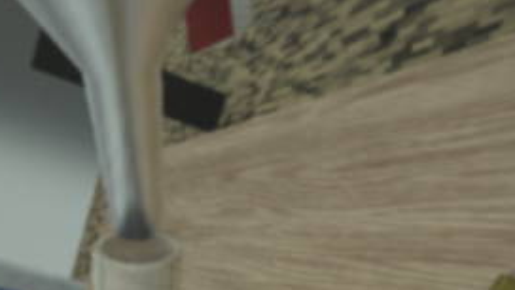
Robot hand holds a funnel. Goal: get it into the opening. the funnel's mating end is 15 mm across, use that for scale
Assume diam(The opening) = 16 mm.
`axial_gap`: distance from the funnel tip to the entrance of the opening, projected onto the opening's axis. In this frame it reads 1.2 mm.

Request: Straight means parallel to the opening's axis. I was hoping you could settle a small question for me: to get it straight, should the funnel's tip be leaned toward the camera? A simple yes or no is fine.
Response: Yes

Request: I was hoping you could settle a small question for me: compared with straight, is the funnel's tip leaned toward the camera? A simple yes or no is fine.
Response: No

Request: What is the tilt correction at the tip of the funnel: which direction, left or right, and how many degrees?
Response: Left, 6°

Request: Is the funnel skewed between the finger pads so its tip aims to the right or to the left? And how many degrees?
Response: Right, 10°

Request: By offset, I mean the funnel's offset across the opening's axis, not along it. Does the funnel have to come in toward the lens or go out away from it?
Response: in

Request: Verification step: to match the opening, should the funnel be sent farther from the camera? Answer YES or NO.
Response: NO
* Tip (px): (139, 225)
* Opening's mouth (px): (137, 246)
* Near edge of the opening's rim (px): (137, 264)
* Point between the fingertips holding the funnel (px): (90, 62)
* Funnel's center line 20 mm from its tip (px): (130, 145)
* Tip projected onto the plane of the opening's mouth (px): (139, 230)
